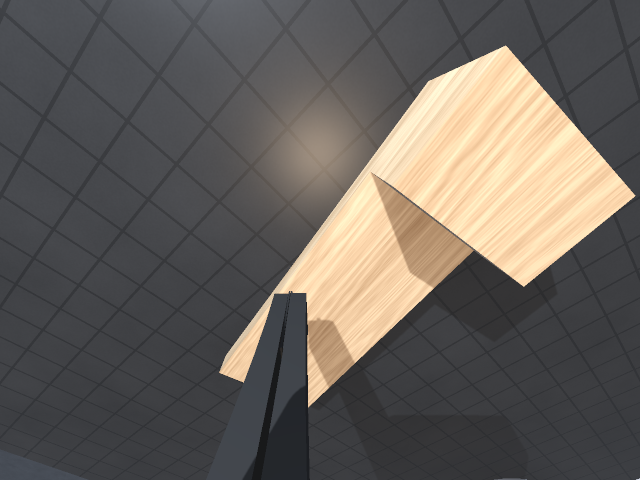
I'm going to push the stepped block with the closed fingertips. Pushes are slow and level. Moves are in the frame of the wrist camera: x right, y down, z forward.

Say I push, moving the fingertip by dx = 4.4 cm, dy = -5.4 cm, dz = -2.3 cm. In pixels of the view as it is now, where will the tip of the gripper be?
[431, 148]

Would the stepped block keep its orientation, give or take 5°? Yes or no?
No

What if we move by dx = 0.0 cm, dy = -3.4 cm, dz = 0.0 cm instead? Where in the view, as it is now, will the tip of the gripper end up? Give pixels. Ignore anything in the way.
[292, 221]
